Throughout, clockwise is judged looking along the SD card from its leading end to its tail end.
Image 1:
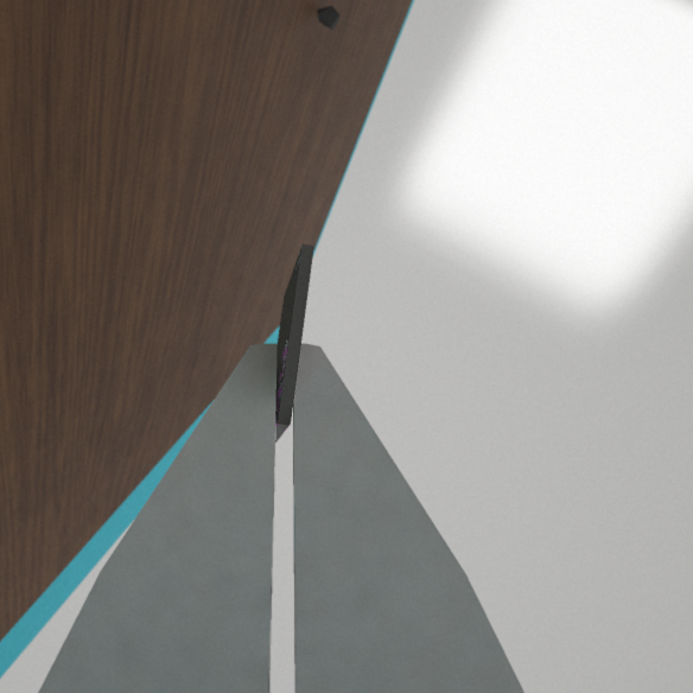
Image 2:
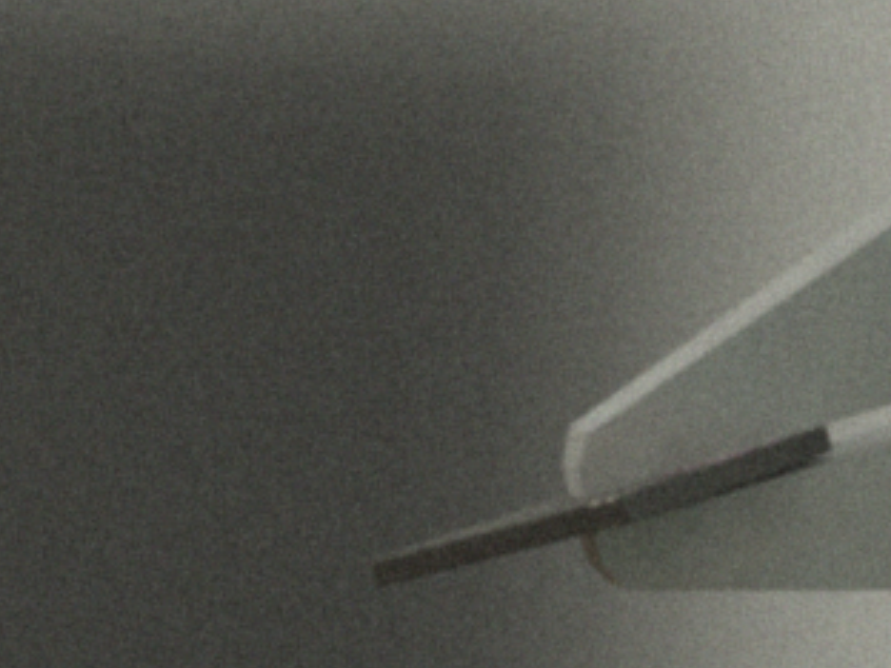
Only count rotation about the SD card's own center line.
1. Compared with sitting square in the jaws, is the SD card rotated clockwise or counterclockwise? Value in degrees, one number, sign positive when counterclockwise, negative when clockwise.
8
